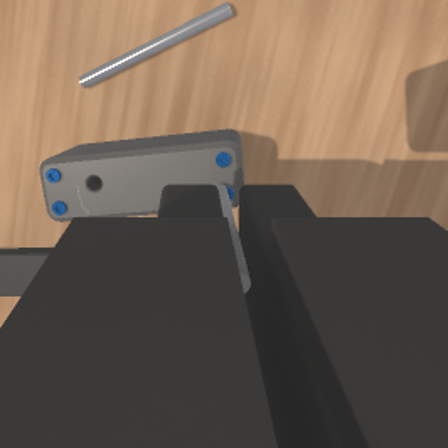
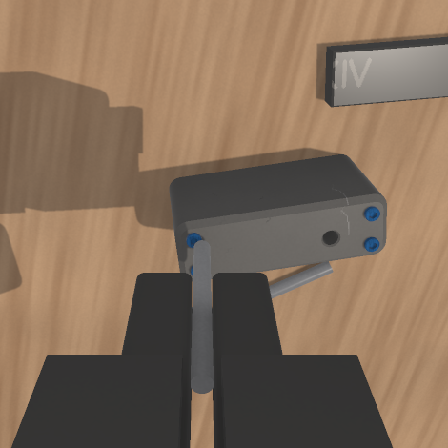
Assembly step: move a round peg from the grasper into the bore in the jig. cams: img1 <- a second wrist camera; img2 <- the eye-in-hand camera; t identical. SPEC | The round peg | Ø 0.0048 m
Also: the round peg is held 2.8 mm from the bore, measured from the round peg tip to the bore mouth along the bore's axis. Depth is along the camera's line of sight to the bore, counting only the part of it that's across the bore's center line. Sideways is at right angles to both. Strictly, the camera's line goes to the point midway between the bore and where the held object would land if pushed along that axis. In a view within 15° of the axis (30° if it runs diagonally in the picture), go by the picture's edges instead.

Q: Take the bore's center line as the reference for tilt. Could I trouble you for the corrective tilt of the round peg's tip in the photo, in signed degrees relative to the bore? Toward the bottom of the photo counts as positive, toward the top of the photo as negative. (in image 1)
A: +3°
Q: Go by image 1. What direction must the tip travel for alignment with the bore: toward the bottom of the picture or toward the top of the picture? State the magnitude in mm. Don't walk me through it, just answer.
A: 0.7 mm up
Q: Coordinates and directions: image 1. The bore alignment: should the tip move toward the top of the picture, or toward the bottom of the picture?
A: up
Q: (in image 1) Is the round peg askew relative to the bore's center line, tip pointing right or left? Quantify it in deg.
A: 6° left
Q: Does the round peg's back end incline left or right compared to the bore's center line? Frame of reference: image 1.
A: right
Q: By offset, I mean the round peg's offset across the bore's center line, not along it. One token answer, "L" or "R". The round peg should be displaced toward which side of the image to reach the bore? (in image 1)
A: L
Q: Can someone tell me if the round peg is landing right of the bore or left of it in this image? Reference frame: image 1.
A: It's landing right of it.
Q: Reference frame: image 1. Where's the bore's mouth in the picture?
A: x=94, y=183
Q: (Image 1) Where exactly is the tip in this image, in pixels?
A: x=219, y=191
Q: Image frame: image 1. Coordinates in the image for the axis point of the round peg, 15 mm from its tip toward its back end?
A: x=222, y=207
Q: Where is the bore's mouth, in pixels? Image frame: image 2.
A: x=330, y=238
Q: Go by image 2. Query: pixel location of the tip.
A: x=202, y=247
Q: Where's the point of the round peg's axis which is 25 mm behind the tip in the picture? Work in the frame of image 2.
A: x=202, y=293
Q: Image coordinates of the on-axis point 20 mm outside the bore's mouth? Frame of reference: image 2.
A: x=352, y=275
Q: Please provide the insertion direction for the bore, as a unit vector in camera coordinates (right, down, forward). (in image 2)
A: [-0.10, -0.40, 0.91]
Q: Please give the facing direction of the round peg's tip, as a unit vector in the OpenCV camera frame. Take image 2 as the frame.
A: [0.00, -0.35, 0.94]
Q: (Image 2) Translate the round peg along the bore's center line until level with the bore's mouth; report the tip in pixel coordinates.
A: x=201, y=242
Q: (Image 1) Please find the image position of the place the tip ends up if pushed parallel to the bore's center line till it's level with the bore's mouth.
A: x=219, y=189
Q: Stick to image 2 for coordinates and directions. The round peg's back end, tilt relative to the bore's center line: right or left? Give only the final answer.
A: left
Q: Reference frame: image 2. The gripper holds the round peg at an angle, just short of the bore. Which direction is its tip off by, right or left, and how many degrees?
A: Right, 4 degrees
